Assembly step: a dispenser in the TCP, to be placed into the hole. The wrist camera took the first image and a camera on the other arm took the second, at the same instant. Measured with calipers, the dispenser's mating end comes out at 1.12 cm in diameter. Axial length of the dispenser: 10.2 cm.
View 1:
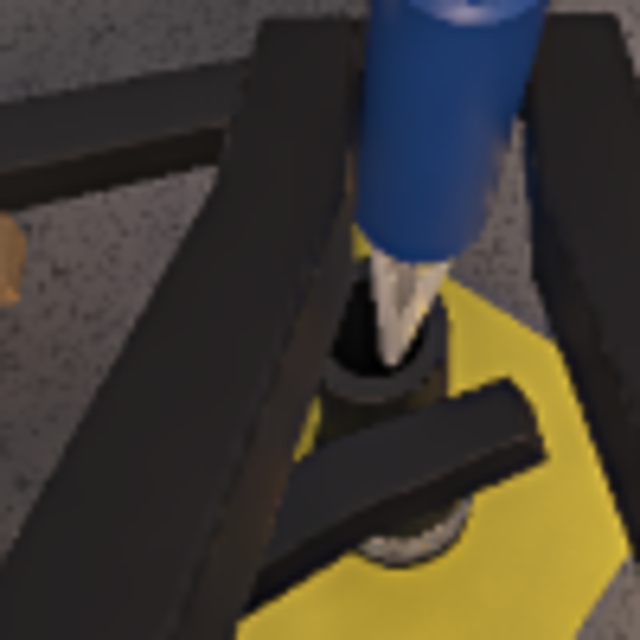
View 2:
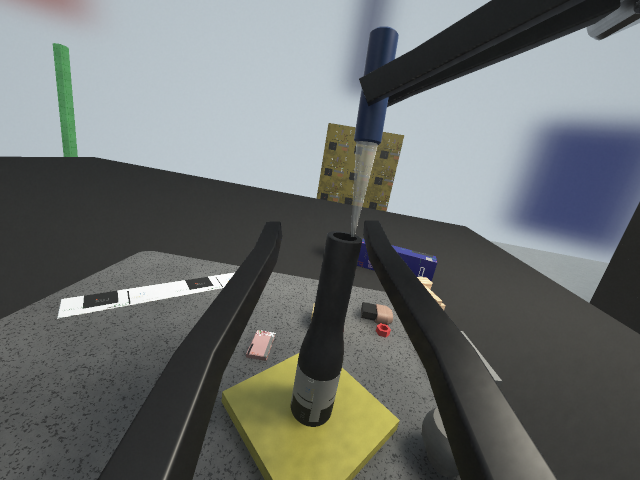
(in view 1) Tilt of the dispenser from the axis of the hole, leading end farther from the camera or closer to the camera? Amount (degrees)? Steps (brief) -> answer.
If it were straight, the dispenser would be seen about 15° from end-on
It's seen about 18° from end-on
Its top leans 18 - 15 = 3° farther from the camera, so its leading end points closer to the camera
=> 3° closer

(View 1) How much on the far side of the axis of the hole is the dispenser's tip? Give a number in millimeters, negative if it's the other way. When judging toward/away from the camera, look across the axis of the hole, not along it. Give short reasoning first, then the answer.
View 1: leading end at [391, 356], hole at [373, 327]
View 2: leading end at [352, 236], hole at [344, 236]
Let g be the gap along the axis, d the offset away from view 1's camera, and s the offset to the right in view 1
s ≈ 1.8 mm
In view 1 it looks -4.0 mm out along the axis: 0.28 g + 0.96 d - 0.01 s = -4.0
In view 2 it looks 0.8 mm out along the axis: 0.96 g - 0.01 d + 0.28 s = 0.8
Solving: g = 0.3 mm, d = -4.2 mm
=> -4.2

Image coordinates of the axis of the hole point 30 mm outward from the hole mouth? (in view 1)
[362, 254]

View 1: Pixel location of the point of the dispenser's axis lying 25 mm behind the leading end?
[404, 289]

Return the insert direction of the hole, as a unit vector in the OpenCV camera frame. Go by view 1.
[0.00, 0.42, 0.91]

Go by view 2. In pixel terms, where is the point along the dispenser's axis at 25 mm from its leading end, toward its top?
[359, 191]

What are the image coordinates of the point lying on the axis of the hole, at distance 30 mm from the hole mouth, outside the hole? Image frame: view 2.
[355, 182]

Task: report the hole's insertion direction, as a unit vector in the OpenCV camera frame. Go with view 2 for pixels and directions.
[-0.16, 0.95, 0.27]

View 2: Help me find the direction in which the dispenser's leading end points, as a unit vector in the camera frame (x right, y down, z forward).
[-0.13, 0.98, 0.17]

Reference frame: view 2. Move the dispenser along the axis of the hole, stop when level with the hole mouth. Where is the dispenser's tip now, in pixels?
[352, 237]

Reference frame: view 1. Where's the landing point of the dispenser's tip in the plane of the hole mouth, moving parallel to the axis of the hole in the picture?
[391, 357]

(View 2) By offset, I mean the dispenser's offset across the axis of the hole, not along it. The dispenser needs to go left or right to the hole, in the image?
Left

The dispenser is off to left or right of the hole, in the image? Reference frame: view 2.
Right

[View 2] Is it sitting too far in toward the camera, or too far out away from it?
Too far out away from it

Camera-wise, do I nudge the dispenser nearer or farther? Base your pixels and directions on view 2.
nearer
